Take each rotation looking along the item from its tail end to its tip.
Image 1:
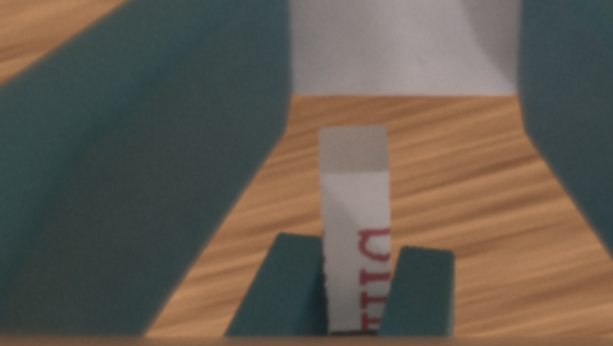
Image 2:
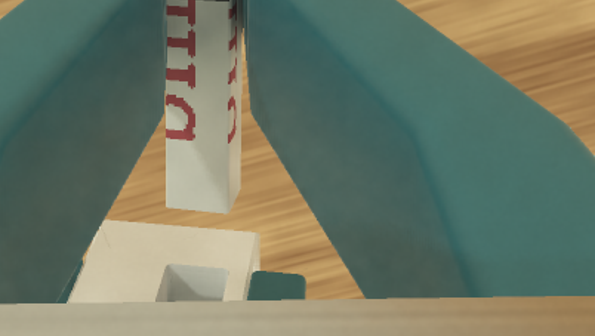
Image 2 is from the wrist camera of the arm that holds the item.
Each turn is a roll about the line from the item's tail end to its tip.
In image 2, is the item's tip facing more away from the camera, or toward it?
Away
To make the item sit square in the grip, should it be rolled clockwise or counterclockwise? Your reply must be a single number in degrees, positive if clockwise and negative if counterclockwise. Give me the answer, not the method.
-13
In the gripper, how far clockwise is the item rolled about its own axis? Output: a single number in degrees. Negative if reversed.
13
